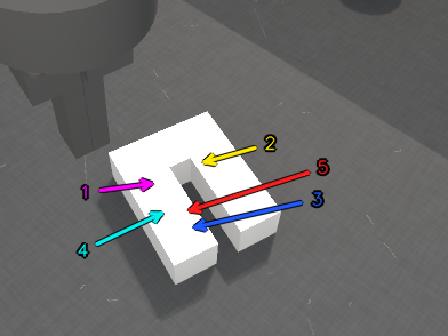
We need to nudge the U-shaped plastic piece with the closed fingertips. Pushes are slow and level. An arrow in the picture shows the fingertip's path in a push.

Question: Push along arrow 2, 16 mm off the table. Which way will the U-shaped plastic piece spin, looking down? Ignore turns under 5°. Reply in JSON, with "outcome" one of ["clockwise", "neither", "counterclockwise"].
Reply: {"outcome": "counterclockwise"}
